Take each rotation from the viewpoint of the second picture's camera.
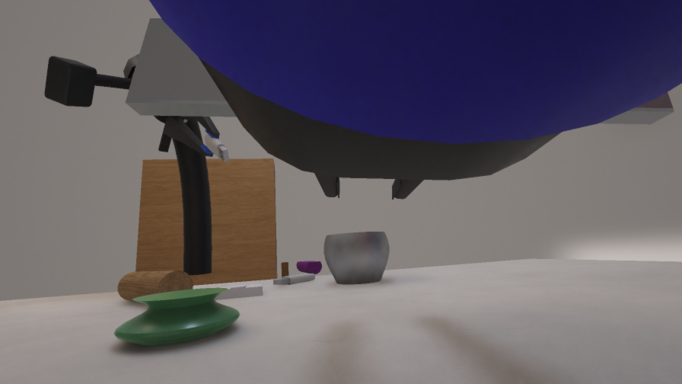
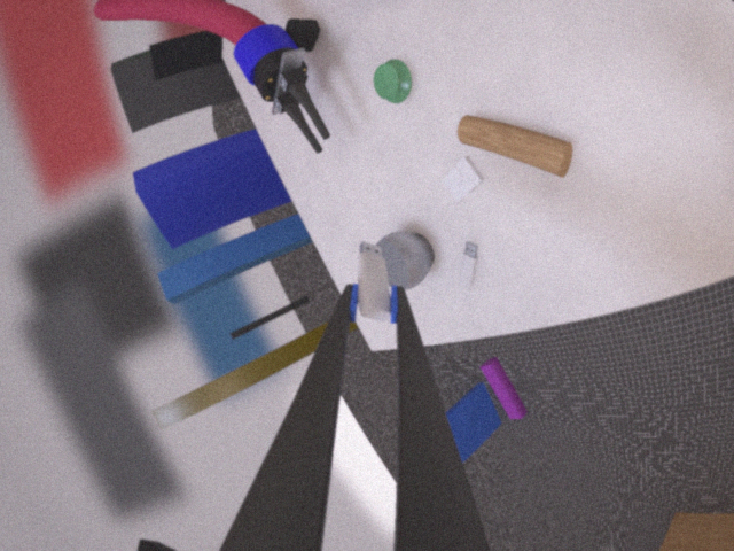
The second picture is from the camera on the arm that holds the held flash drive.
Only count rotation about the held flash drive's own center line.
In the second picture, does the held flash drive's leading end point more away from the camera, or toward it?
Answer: Away

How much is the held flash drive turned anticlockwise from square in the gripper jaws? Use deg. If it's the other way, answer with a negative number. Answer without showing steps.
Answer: -24

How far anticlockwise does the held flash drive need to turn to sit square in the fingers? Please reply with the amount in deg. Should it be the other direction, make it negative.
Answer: 24
